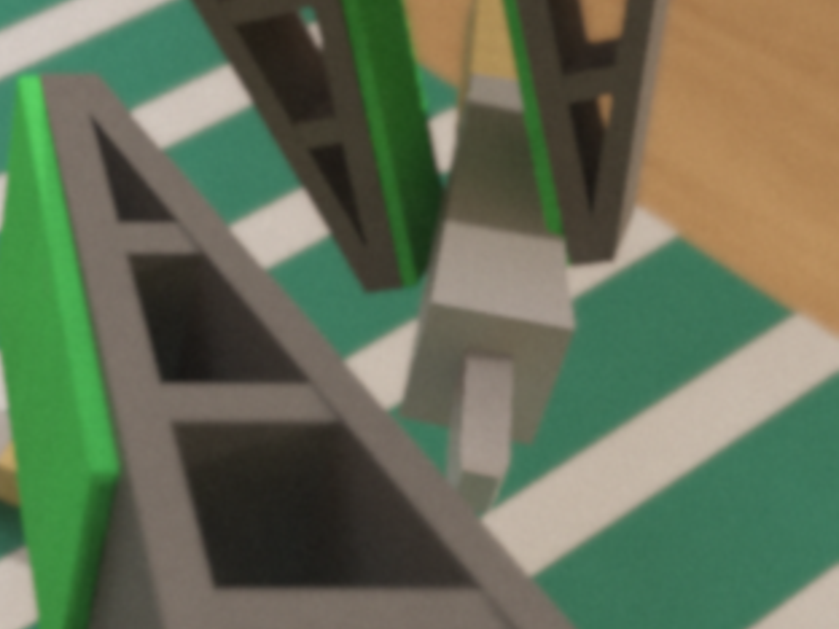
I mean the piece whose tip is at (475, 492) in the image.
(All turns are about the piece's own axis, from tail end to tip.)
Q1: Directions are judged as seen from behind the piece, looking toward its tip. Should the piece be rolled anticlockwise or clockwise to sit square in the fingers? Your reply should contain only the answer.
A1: clockwise
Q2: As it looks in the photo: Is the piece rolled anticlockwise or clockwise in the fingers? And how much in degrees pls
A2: clockwise, 26°
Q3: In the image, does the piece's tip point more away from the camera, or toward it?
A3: toward
